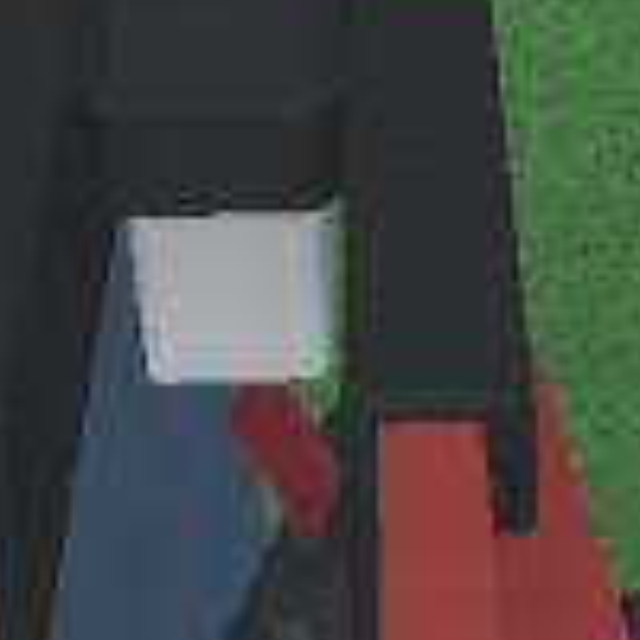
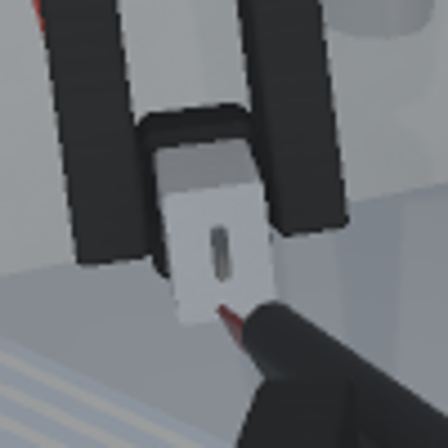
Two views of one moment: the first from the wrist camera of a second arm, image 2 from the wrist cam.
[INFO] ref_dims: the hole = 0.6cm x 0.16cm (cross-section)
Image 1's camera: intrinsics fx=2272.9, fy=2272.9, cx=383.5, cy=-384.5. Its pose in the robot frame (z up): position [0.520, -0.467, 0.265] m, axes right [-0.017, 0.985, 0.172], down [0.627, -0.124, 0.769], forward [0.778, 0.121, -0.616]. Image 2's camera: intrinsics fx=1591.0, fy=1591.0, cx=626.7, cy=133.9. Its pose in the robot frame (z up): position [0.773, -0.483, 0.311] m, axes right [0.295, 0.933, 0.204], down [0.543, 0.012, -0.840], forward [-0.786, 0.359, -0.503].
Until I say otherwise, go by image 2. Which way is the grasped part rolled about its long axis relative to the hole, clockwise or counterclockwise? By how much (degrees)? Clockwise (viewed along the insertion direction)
21° counterclockwise
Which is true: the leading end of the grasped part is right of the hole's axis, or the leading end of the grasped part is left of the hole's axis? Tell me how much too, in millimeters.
0.9 mm left
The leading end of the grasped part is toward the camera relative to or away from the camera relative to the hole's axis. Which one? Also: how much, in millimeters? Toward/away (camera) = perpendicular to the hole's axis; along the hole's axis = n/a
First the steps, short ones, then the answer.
Image 2: tip at (230, 326), hole at (220, 254)
Image 1: tip at (245, 386), hole at (242, 271)
Let g be the gap along the axis, d the offset away from image 2's camera, and s the offset to the right in image 2
s ≈ -0.9 mm
In image 2 it looks 6.7 mm out along the axis: 0.39 g + 0.92 d + 0.01 s = 6.7
In image 1 it looks 6.6 mm out along the axis: 0.62 g - 0.77 d + 0.19 s = 6.6
Solving: g = 13.1 mm, d = 1.7 mm
Final answer: 1.7 mm away
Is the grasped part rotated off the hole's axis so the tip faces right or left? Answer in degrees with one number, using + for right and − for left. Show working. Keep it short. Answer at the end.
Tip at (230, 326)
20 mm back along its center line: (333, 404)
If it were straight, that would be at (257, 427)
The difference has a component of 80.0 px right
At about 12.48 px/mm, that's 80.0 / 12.48 = 6.4 mm
Its back end leans asin(6.4 / 20) = 19° that way, so its tip points left
Final answer: -19
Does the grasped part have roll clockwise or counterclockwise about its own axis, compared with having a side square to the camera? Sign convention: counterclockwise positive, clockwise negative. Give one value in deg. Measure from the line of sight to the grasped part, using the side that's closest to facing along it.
-18
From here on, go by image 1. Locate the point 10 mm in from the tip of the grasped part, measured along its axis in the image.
(306, 478)
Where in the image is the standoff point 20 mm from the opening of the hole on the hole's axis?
(261, 479)
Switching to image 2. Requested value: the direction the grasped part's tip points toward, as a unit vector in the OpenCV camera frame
[-0.62, -0.23, 0.75]
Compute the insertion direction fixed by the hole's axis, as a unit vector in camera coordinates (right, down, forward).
[-0.33, -0.30, 0.89]
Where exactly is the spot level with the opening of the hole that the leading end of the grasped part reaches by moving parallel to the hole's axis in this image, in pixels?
(216, 271)
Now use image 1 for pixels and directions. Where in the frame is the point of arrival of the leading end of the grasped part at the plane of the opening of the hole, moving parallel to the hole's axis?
(232, 245)
